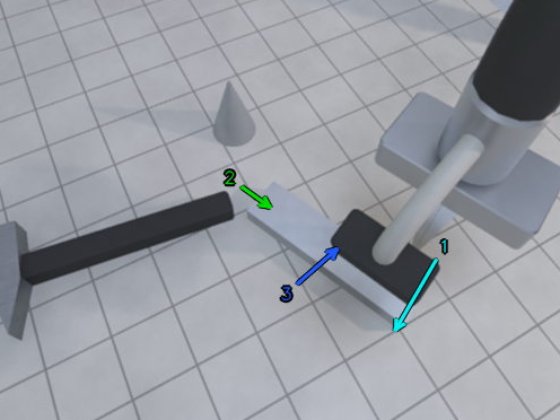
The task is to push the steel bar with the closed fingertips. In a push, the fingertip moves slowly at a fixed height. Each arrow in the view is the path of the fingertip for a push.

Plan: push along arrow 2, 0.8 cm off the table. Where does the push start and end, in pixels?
From [242, 187] to [269, 206]

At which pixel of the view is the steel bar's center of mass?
[332, 250]

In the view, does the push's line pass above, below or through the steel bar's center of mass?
Through it

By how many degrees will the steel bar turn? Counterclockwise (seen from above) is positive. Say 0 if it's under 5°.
0
